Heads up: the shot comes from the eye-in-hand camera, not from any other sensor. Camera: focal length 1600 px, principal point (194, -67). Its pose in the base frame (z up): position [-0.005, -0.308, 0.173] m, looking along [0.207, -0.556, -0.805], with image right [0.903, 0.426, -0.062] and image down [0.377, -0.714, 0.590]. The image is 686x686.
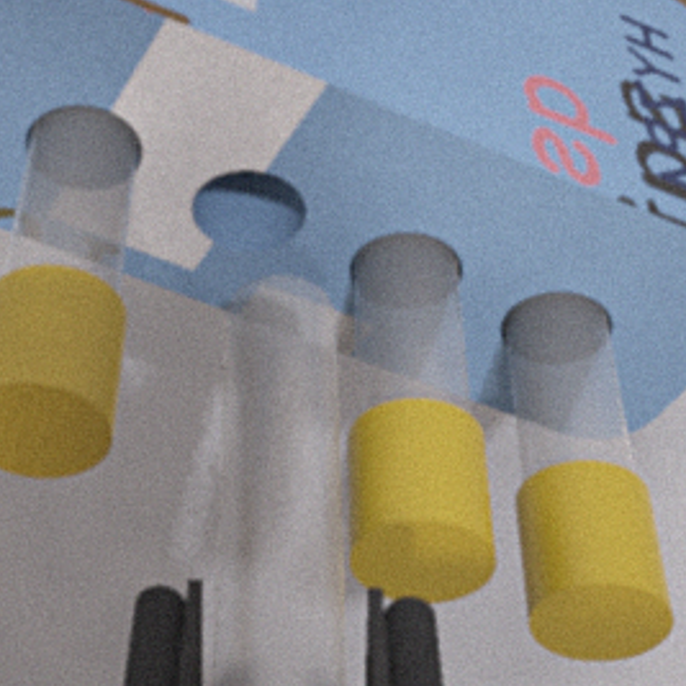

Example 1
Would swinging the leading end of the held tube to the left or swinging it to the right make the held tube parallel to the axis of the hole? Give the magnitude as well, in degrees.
right, 1.1 deg
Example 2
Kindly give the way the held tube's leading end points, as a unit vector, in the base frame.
[-0.03, 0.02, -1.00]
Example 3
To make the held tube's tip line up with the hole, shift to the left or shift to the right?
left
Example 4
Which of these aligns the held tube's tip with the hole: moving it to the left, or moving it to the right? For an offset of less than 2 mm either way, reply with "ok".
left
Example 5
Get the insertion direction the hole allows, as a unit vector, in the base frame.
[0.00, 0.00, -1.00]
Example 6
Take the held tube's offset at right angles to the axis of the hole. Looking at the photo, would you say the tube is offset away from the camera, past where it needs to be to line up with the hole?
Yes
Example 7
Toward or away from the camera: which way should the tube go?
Toward the camera
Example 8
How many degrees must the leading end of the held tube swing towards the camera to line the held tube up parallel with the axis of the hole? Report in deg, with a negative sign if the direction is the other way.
-1.6
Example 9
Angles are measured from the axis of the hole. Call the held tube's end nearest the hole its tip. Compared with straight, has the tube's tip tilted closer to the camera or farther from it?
Closer to the camera.
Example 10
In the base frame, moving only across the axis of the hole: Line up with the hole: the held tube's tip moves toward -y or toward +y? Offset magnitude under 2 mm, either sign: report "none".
none
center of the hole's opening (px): (248, 211)
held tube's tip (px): (280, 307)
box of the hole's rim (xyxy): [191, 170, 306, 251]
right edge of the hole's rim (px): (306, 214)
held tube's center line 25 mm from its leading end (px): (279, 625)
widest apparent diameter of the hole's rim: 115 px
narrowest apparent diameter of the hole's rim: 81 px
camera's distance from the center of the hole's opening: 12.7 cm
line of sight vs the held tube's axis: 50.9 deg
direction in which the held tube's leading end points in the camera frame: [0.04, -0.61, 0.79]
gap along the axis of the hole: 8 mm
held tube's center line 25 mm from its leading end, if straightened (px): (272, 618)
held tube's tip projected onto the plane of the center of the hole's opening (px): (282, 229)
